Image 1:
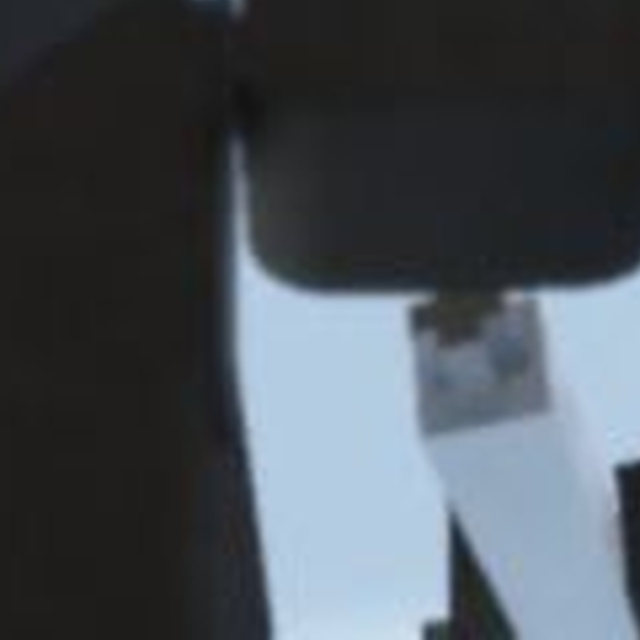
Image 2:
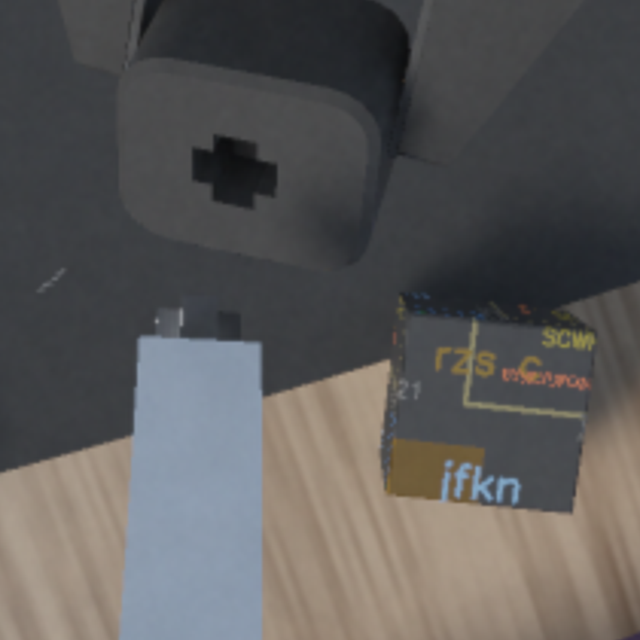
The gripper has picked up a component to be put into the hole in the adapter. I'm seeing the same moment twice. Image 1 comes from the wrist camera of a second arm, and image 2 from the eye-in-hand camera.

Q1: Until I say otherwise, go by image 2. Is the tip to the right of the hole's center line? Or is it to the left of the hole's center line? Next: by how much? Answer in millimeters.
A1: 2.2 mm right
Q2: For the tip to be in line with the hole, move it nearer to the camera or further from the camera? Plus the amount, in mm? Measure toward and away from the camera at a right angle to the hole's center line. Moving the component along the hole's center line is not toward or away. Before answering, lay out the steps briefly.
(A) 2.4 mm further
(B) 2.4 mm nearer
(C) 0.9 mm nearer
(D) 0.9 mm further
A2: Image 2: tip at (197, 322), hole at (234, 172)
Image 1: tip at (455, 309), hole at (440, 177)
Let g be the gap along the axis, d the offset away from image 2's camera, and s the offset to the right in image 2
s ≈ 2.2 mm
In image 2 it looks 13.0 mm out along the axis: 0.67 g + 0.74 d - 0.01 s = 13.0
In image 1 it looks 9.8 mm out along the axis: 0.71 g - 0.67 d - 0.22 s = 9.8
Solving: g = 16.8 mm, d = 2.4 mm
Answer: B
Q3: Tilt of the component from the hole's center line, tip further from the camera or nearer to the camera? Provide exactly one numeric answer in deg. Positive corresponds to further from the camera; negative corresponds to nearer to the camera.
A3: 3
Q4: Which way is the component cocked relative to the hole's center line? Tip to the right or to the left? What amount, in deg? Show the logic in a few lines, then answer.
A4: Tip at (197, 322)
30 mm back along its center line: (187, 617)
If it were straight, that would be at (79, 598)
The difference has a component of 106.4 px to the right
At about 13.53 px/mm, that's 106.4 / 13.53 = 7.9 mm
Its rear end leans asin(7.9 / 30) = 15° that way, so its tip points to the left
Answer: 15° left
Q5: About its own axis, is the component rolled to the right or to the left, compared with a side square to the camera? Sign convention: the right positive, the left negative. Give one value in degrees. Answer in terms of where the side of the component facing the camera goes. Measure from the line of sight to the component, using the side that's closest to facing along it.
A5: 3
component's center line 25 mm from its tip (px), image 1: (530, 484)
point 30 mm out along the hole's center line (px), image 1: (430, 445)
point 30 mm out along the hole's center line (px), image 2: (132, 406)
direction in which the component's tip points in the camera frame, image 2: [0.10, -0.69, 0.72]
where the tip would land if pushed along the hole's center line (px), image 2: (248, 199)
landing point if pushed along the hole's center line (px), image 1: (462, 145)
